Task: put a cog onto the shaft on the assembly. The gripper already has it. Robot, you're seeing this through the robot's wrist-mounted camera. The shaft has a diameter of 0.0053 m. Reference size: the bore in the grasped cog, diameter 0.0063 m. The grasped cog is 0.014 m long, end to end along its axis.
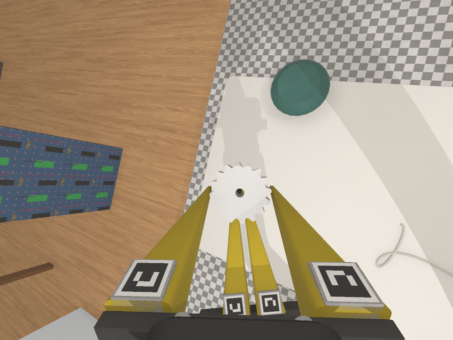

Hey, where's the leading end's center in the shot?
(240, 190)
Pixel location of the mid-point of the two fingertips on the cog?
(240, 188)
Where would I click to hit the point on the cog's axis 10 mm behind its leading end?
(240, 192)
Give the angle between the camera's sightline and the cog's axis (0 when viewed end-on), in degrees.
8
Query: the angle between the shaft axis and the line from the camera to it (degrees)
2
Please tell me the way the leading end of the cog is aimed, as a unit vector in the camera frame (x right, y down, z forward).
[0.12, -0.02, 0.99]
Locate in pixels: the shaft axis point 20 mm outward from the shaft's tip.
(238, 191)
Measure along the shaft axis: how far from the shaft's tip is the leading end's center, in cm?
Hard to tell when looking along the axis: about 0.00 to 1.00 cm. A look from the side would settle it.
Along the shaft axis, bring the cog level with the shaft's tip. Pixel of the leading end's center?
(240, 190)
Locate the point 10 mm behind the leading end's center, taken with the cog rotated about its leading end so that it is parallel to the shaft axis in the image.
(240, 190)
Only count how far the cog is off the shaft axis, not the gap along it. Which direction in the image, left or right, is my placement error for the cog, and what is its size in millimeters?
Right, 2.0 mm
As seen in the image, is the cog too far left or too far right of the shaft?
Too far right
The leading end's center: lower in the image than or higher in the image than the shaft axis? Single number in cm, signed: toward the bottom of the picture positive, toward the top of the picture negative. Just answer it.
-0.01
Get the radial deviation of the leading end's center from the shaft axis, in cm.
0.20
